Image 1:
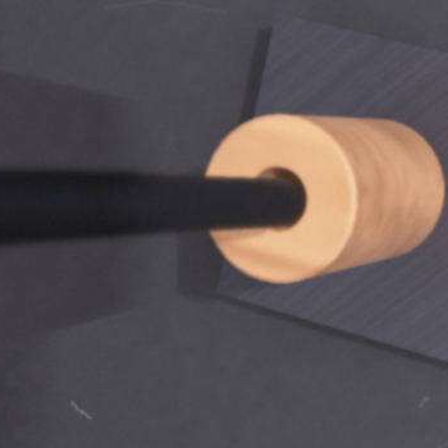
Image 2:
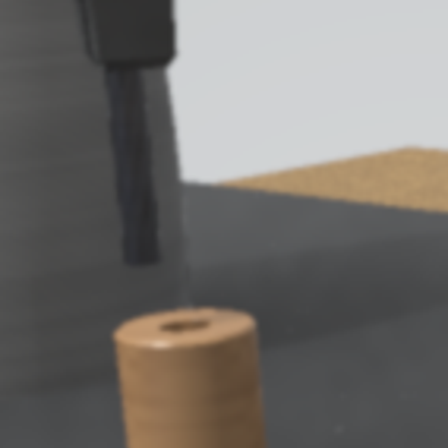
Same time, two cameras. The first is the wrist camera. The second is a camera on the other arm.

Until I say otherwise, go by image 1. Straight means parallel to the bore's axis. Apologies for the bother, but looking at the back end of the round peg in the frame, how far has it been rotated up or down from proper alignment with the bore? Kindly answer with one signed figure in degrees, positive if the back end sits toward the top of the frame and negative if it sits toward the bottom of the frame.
+2°

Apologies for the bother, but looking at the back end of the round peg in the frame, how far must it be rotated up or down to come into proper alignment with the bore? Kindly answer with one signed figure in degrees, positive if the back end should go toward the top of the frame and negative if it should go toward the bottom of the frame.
-2°

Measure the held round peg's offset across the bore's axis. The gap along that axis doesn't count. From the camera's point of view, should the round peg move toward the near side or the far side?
Toward the far side.
